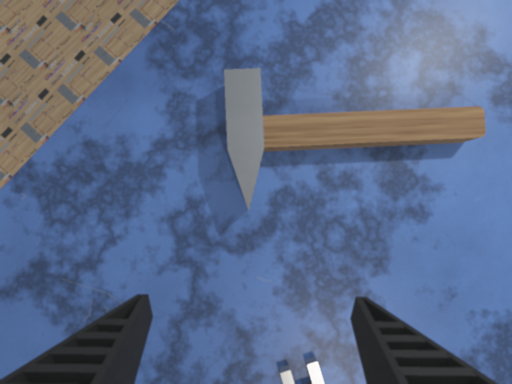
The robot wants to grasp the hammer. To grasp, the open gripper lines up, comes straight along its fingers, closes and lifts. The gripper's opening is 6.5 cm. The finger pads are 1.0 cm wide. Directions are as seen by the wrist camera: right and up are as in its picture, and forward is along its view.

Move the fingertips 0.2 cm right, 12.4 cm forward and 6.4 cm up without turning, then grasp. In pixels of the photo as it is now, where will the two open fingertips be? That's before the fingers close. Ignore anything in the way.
[213, 154] and [301, 155]

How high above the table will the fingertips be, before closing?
2.0 cm

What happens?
It's held firmly, and lifts cleanly.
